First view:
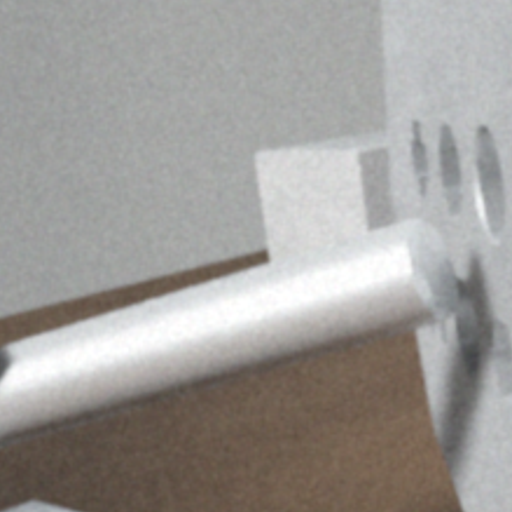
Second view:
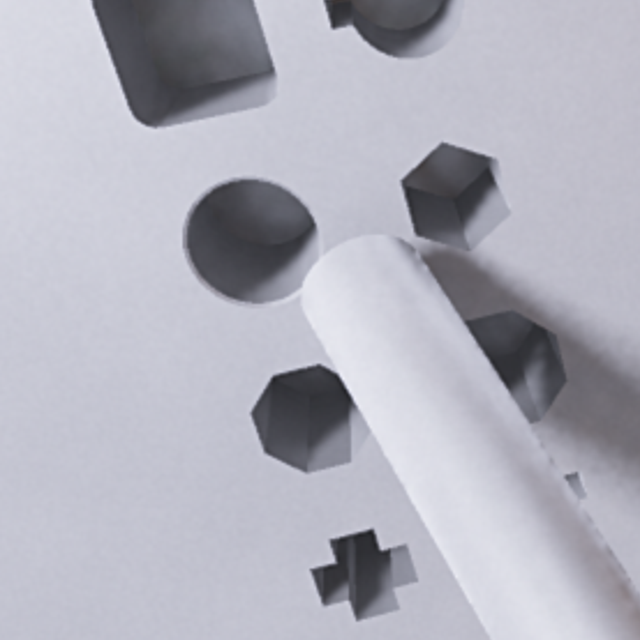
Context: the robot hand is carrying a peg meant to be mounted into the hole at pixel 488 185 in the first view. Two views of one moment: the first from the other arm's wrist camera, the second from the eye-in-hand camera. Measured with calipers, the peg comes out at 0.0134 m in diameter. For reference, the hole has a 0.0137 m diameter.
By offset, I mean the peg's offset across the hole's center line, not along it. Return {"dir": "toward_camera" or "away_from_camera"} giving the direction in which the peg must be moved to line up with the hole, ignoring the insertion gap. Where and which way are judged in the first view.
{"dir": "toward_camera"}
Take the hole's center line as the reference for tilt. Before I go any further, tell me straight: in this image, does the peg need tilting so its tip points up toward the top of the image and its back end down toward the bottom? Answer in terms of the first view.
No
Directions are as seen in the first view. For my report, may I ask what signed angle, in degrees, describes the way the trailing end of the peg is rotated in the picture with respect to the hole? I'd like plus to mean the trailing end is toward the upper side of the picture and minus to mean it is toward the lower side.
-10°
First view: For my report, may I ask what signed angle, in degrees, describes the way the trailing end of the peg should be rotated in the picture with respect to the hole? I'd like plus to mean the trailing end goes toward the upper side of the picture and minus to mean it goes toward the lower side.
+10°
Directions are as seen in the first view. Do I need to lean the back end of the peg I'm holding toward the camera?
Yes.
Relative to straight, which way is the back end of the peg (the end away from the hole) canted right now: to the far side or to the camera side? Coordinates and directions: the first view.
Far side
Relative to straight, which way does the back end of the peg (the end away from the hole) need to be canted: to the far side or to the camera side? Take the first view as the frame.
Camera side
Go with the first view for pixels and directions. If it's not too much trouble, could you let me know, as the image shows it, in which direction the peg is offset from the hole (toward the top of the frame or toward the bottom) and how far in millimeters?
Toward the bottom of the frame, 9.2 mm
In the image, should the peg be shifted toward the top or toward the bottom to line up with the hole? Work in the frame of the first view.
Toward the top
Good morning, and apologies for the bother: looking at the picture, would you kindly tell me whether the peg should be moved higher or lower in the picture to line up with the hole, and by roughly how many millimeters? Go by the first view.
Higher, by 9.2 mm
